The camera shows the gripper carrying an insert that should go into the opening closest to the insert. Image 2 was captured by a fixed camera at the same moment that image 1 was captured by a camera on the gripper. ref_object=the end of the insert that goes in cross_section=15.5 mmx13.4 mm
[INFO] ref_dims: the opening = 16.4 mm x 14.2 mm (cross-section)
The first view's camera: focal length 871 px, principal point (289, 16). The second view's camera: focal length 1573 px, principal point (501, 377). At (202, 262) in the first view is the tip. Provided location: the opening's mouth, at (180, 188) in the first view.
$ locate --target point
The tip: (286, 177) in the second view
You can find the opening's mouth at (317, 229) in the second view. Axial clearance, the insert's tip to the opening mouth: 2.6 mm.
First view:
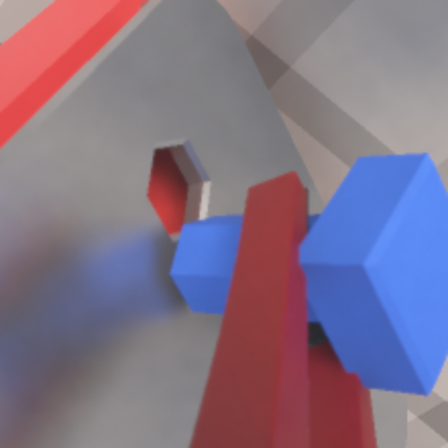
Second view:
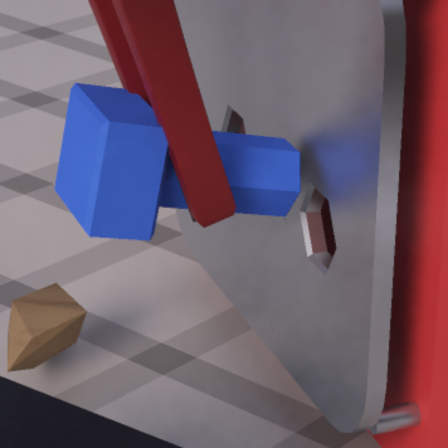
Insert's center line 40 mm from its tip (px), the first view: (422, 269)
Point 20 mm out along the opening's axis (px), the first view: (285, 167)
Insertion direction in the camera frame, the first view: [-0.86, 0.24, 0.44]
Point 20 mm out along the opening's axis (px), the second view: (219, 242)
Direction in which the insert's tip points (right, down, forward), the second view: [0.84, 0.02, 0.54]
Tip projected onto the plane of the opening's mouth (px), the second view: (299, 176)
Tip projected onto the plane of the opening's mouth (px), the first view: (189, 264)
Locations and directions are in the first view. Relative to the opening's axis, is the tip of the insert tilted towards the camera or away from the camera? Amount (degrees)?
Away, 10°
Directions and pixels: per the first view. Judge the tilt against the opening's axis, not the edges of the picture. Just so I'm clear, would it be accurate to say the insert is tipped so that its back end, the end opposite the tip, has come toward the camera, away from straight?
Yes
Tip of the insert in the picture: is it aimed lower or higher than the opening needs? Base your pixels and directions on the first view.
higher
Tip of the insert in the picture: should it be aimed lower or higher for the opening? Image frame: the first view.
lower
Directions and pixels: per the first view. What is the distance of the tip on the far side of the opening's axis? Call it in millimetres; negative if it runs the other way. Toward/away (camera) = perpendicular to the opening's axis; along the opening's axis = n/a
-0.4
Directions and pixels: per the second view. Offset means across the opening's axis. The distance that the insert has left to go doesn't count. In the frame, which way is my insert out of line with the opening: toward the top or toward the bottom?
top
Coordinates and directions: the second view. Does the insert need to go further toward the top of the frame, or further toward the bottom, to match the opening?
Further toward the bottom
